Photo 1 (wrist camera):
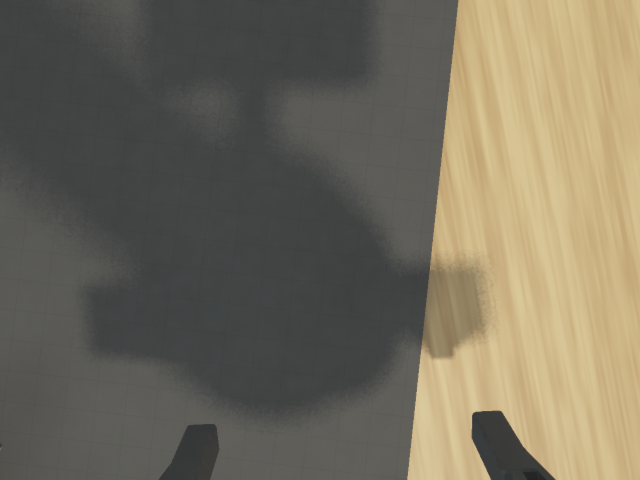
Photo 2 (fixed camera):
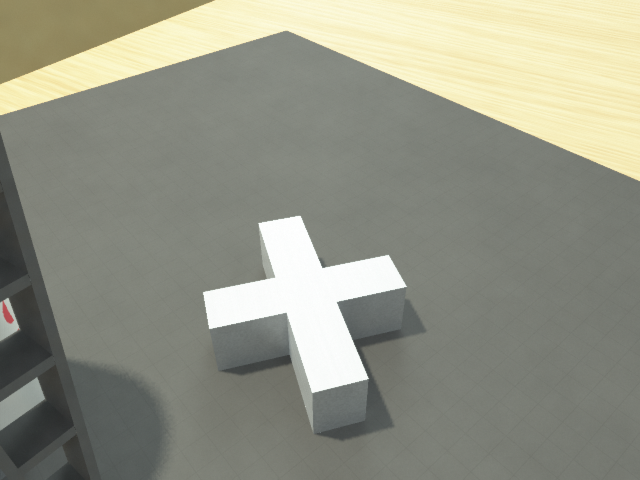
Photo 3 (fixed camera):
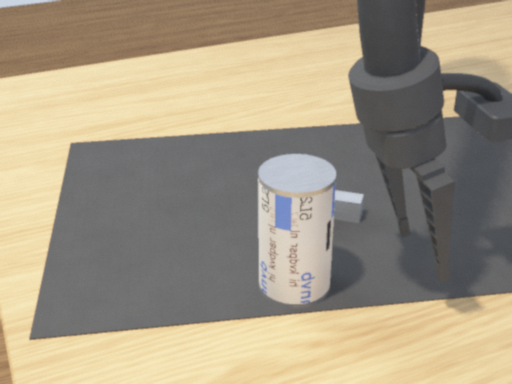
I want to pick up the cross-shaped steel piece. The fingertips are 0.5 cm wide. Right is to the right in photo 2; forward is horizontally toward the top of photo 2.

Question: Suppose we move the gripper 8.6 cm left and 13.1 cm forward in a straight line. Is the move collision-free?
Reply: No.
